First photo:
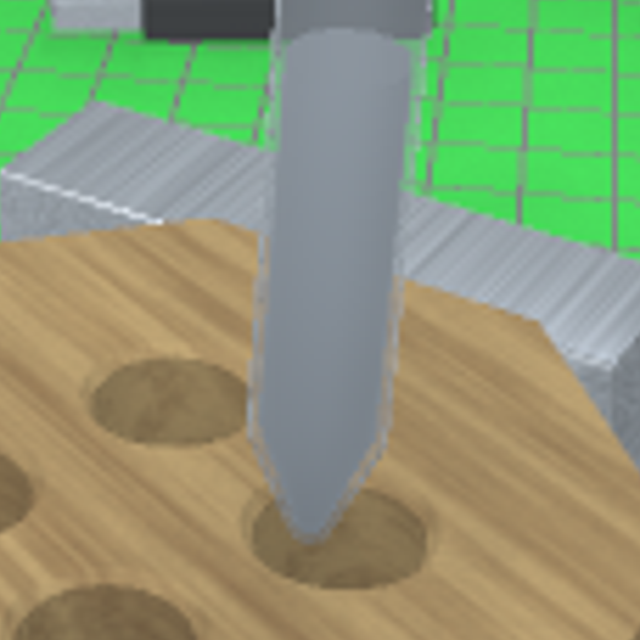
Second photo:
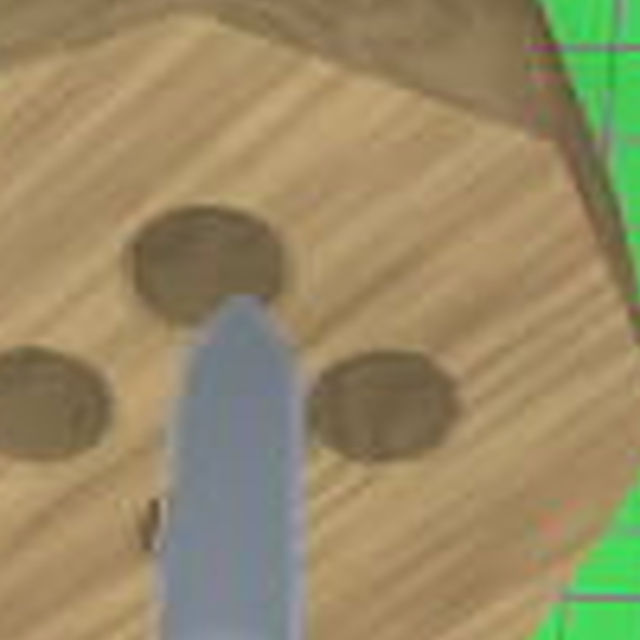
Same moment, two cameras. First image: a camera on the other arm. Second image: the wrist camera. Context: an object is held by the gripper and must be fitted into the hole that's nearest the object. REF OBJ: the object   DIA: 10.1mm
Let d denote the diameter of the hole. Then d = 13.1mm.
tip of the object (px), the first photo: (308, 533)
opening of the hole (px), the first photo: (340, 526)
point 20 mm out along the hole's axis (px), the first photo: (349, 299)
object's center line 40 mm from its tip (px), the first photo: (349, 51)
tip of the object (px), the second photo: (241, 306)
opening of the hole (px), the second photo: (207, 277)
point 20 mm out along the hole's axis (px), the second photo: (194, 446)
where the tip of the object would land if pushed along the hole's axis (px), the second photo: (241, 297)
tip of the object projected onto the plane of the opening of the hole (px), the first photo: (308, 546)
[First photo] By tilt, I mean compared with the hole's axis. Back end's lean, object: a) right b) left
a
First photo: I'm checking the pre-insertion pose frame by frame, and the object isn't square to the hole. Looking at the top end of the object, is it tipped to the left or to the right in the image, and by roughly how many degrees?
To the right, about 2°
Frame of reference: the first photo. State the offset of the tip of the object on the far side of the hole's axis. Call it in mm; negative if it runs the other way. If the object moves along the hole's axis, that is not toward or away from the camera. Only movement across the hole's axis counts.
-2.6
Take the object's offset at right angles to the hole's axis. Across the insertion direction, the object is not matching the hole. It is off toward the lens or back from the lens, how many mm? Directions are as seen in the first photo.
Toward the lens, 2.6 mm.
